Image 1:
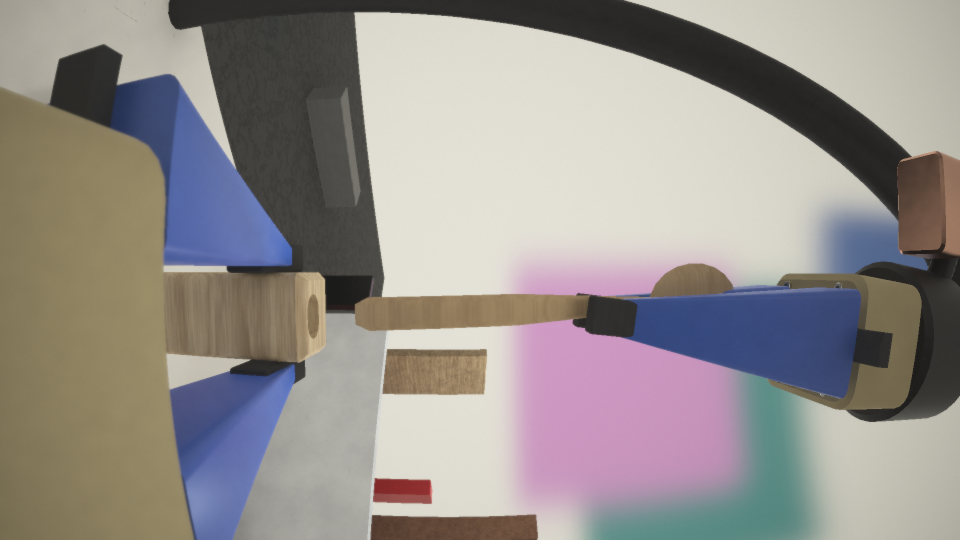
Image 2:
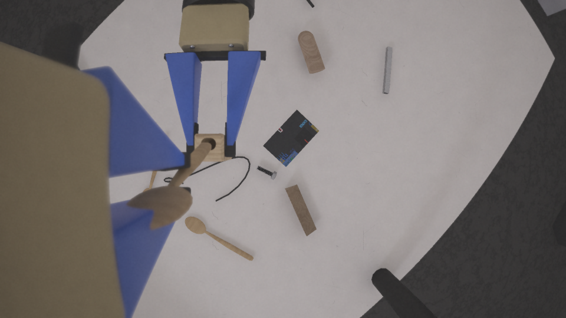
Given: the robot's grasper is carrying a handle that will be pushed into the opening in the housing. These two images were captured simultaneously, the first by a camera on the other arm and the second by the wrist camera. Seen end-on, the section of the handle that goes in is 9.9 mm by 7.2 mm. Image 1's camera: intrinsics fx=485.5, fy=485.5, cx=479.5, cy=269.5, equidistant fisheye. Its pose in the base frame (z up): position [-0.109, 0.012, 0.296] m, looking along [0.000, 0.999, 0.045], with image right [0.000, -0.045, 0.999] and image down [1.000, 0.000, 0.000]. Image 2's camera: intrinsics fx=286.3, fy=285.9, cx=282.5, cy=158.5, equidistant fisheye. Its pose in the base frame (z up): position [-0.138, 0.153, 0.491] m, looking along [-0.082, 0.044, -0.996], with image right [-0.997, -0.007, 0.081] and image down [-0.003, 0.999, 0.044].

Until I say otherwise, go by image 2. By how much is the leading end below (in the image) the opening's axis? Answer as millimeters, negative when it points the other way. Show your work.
Leading end at (206, 146), opening at (208, 144)
Gap along the axis ≈ 12.4 mm
Pushed straight in, it lands at (209, 146)
Its miss has a component of 2.3 px down in the image
Scale that way ≈ 1.2 px/mm
Offset = 2.3 / 1.2 = 1.9 mm
Answer: 1.9
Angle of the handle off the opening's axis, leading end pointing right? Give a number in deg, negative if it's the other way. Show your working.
Leading end at (206, 146)
50 mm back along its center line: (193, 161)
If it were straight, that would be at (191, 144)
The difference has a component of 1.0 px right
At about 1.54 px/mm, that's 1.0 / 1.54 = 0.6 mm
Its rear end leans asin(0.6 / 50) = 1° that way, so its leading end points left
Answer: -1
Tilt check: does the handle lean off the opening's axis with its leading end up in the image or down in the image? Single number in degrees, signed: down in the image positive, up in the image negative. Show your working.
Leading end at (206, 146)
50 mm back along its center line: (193, 161)
If it were straight, that would be at (191, 144)
The difference has a component of 17.6 px down in the image
At about 1.61 px/mm, that's 17.6 / 1.61 = 10.9 mm
Its rear end leans asin(10.9 / 50) = 13° that way, so its leading end points up in the image
Answer: -13
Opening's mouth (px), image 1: (313, 316)
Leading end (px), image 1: (355, 314)
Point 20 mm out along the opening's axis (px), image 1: (379, 317)
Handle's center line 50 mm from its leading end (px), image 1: (518, 309)
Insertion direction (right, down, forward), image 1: [-1.00, 0.00, -0.02]
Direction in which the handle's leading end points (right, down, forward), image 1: [-0.97, 0.01, -0.24]
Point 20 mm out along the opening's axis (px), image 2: (203, 143)
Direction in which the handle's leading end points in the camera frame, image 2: [-0.09, -0.24, 0.97]
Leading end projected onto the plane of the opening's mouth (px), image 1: (315, 313)
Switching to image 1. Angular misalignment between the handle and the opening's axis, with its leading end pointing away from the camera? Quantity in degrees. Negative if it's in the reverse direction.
-12
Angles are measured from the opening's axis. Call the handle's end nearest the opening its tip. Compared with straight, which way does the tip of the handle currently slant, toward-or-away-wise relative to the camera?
Toward the camera
